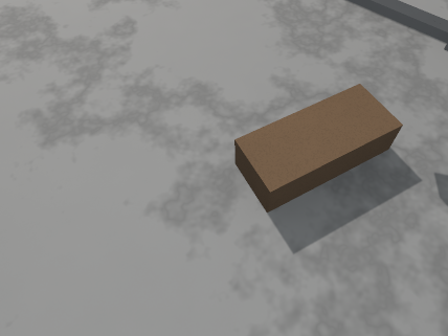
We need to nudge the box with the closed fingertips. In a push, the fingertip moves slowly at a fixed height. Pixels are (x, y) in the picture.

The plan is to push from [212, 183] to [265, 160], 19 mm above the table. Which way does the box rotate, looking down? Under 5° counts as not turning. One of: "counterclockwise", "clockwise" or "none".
none
